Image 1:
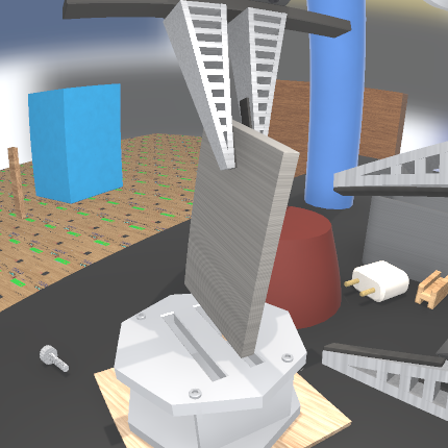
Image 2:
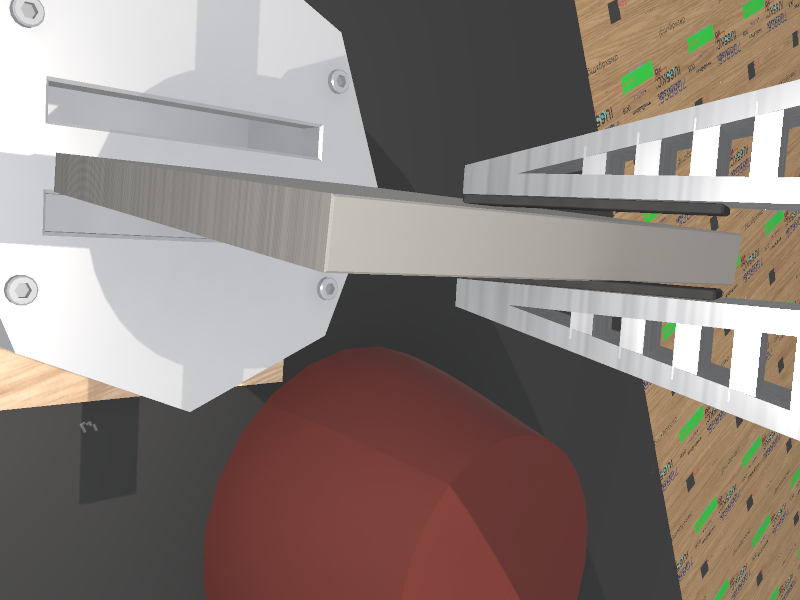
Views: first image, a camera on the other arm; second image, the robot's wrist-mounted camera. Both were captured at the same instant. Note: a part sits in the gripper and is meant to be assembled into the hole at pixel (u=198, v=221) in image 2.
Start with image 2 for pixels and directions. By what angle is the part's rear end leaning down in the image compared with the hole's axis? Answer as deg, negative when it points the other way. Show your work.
Leading end at (222, 188)
50 mm back along its center line: (365, 212)
If it were straight, that would be at (404, 190)
The difference has a component of 24.8 px down in the image
At about 6.87 px/mm, that's 24.8 / 6.87 = 3.6 mm
Its rear end leans asin(3.6 / 50) = 4° that way, so its leading end points up in the image
So: 4
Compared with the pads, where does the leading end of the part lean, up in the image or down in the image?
Up
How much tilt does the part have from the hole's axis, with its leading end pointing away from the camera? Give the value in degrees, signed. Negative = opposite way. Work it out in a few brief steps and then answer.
Leading end at (222, 188)
50 mm back along its center line: (365, 212)
If it were straight, that would be at (404, 190)
The difference has a component of 35.5 px toward the camera
At about 4.98 px/mm, that's 35.5 / 4.98 = 7.1 mm
Its rear end leans asin(7.1 / 50) = 8° that way, so its leading end points away from the camera
So: 8
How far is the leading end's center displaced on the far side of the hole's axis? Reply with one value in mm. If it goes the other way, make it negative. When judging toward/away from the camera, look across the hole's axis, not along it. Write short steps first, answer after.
Image 2: leading end at (222, 188), hole at (198, 221)
Image 1: leading end at (215, 316), hole at (225, 331)
Let g be the gap along the axis, d the offset away from image 2's camera, and s the offset downward in image 2
s ≈ -6.8 mm
In image 2 it looks 4.2 mm out along the axis: 0.51 g + 0.86 d + 0.03 s = 4.2
In image 1 it looks 7.2 mm out along the axis: 0.82 g + 0.49 d + 0.28 s = 7.2
Solving: g = 12.5 mm, d = -2.3 mm
So: -2.3
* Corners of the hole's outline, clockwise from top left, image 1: (194, 306), (205, 303), (263, 361), (251, 366)
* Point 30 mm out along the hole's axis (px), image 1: (224, 279)
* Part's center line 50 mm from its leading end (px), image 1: (229, 222)
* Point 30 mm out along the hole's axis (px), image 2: (286, 227)
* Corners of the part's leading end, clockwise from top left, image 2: (55, 152), (357, 185), (353, 216), (53, 191)
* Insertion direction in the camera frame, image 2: [-0.70, -0.10, 0.70]
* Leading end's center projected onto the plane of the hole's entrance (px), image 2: (189, 187)
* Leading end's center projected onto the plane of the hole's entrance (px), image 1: (216, 337)
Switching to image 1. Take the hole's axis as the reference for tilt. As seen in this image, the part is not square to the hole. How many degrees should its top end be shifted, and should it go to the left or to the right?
8 degrees, to the left
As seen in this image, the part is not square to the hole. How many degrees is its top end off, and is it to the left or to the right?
8 degrees, to the right
